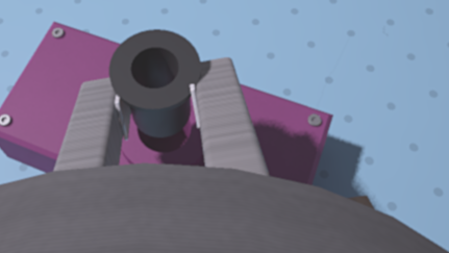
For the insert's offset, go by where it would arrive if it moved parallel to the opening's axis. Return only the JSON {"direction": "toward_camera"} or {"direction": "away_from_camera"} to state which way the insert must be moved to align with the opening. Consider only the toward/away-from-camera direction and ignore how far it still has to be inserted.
{"direction": "away_from_camera"}
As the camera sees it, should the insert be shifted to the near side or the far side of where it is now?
the far side
